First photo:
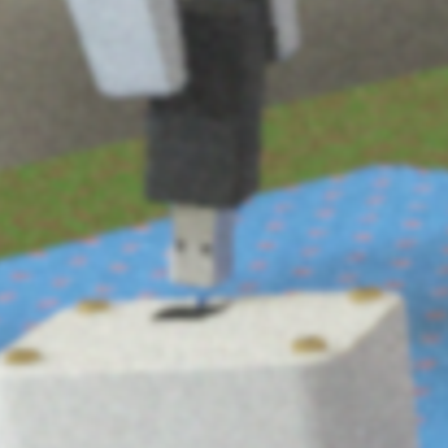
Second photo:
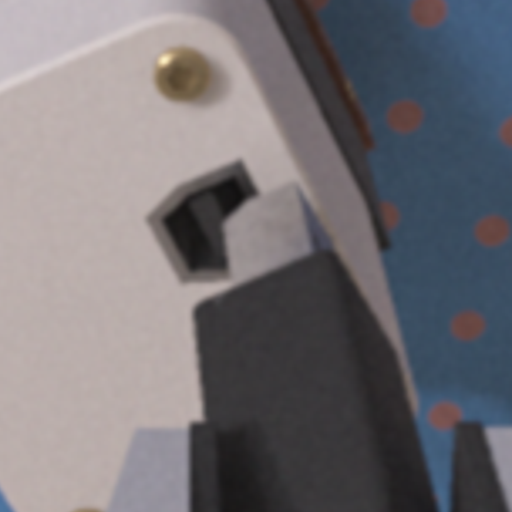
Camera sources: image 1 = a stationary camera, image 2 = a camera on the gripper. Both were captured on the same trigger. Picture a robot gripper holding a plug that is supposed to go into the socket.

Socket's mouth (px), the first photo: (188, 313)
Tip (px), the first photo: (198, 280)
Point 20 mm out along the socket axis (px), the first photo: (171, 172)
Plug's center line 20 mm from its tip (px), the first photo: (204, 141)
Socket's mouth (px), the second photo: (214, 229)
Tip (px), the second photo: (275, 227)
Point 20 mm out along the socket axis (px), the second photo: (224, 372)
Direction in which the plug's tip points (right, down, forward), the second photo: [-0.07, -0.48, 0.88]
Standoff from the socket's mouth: 3.4 mm
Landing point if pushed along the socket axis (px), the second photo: (272, 206)
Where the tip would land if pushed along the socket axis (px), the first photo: (201, 303)
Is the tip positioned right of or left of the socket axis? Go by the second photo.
Right
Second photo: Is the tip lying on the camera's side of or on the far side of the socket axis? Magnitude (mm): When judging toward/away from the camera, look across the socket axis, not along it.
1.7 mm to the camera's side
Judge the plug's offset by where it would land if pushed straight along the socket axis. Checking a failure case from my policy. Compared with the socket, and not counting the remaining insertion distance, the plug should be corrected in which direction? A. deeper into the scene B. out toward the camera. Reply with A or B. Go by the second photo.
A
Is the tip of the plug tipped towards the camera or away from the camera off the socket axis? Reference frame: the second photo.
Towards
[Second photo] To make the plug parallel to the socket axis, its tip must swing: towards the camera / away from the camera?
Away
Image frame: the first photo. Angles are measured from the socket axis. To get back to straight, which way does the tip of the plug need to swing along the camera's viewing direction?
Toward the camera
